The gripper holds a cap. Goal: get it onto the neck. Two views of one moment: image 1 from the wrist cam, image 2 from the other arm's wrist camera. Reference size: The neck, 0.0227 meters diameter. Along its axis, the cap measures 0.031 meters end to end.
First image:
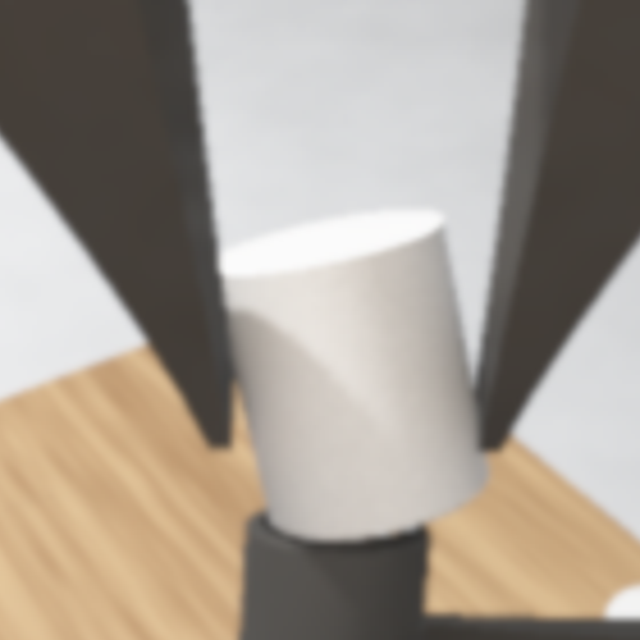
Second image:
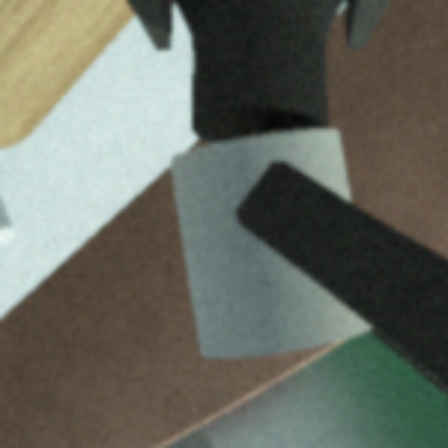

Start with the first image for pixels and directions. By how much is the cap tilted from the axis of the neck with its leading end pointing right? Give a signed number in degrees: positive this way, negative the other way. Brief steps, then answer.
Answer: Leading end at (379, 493)
30 mm back along its center line: (327, 250)
If it were straight, that would be at (396, 242)
The difference has a component of 68.1 px left
At about 8.76 px/mm, that's 68.1 / 8.76 = 7.8 mm
Its rear end leans asin(7.8 / 30) = 15° that way, so its leading end points right
Answer: +15
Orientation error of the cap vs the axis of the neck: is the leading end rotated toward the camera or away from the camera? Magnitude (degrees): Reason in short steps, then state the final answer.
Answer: If it were straight, the cap would be seen about 76° from end-on
It's seen about 70° from end-on
Its rear end leans 76 - 70 = 6° toward the camera, so its leading end points away from the camera
Answer: Away, 6 degrees
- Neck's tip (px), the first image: (338, 524)
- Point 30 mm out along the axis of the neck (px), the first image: (354, 275)
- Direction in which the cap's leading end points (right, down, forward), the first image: [0.21, 0.90, 0.39]
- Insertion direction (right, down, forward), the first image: [-0.06, 0.95, 0.29]
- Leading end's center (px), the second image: (254, 144)
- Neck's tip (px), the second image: (259, 130)
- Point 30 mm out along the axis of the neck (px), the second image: (260, 312)
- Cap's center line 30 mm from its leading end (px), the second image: (285, 333)
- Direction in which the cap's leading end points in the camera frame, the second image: [-0.16, -0.98, 0.15]
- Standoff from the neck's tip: 4.1 mm
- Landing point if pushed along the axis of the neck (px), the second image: (254, 120)
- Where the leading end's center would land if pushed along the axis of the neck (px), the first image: (376, 527)
